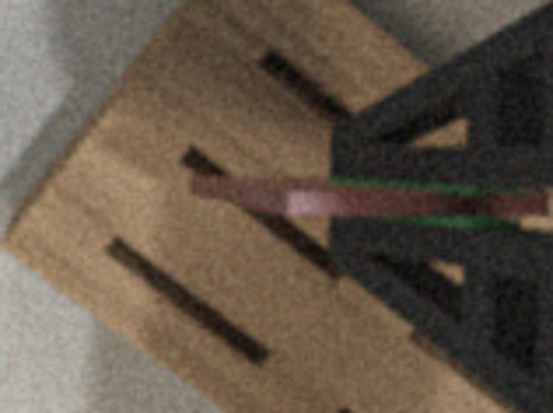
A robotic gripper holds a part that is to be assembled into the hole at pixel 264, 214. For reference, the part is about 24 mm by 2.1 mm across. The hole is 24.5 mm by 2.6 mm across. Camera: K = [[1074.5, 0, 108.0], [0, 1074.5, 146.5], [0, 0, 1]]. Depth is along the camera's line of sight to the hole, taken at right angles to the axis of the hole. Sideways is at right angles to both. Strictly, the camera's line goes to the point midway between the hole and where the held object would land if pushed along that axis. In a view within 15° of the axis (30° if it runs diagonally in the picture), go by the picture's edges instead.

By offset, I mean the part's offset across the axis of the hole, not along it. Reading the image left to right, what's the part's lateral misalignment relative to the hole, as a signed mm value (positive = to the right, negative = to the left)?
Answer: +4 mm
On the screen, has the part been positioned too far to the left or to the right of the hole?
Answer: It has been positioned too far to the right.
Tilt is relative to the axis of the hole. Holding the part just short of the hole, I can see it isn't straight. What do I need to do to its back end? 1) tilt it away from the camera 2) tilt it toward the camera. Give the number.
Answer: 1
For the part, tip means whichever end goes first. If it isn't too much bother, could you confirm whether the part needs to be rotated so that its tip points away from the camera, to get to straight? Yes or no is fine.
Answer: No
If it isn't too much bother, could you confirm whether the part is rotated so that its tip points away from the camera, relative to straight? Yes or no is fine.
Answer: Yes
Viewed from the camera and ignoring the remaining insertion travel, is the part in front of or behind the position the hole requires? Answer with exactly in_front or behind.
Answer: in_front
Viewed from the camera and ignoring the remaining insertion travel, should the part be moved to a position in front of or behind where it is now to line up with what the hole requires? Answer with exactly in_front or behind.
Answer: behind
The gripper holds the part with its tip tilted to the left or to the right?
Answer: The tip is tilted to the left.
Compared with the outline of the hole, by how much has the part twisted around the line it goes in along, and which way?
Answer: Anticlockwise, 36°.
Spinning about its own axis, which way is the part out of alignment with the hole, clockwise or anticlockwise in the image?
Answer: It's out anticlockwise.
